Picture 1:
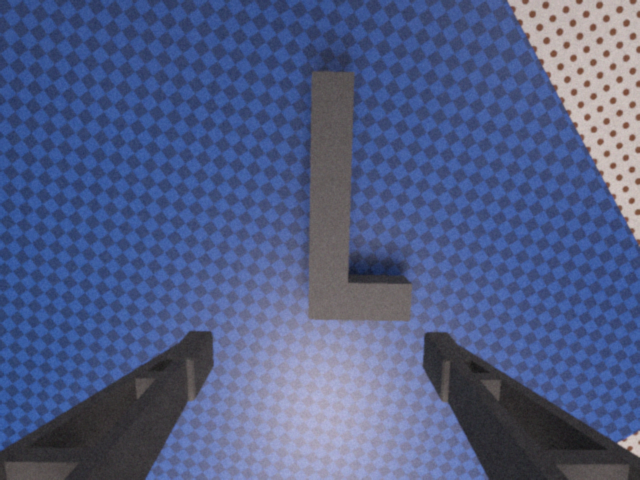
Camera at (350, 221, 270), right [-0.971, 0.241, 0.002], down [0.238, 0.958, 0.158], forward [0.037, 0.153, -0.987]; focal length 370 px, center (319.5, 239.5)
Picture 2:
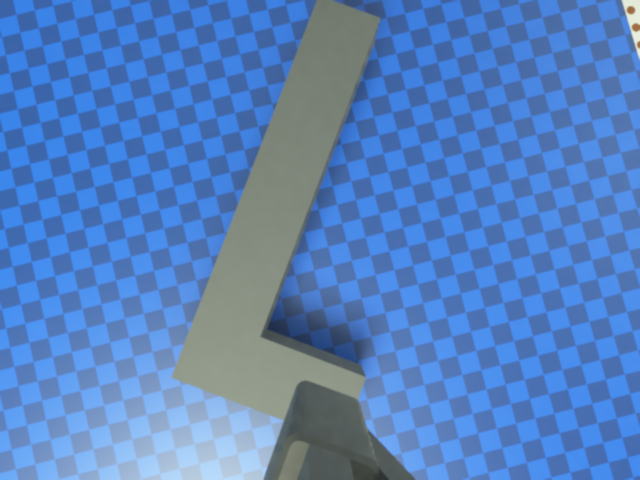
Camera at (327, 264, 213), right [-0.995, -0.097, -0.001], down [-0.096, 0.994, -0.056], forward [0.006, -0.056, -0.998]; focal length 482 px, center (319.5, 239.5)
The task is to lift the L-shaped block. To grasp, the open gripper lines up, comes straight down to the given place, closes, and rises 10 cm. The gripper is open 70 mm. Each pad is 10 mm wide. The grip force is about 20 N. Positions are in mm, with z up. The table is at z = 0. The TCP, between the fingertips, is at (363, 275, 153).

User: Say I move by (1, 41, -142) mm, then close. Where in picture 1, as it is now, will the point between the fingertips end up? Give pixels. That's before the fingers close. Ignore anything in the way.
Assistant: (330, 313)

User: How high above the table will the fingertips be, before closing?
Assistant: 11 mm

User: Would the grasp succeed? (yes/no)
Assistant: no
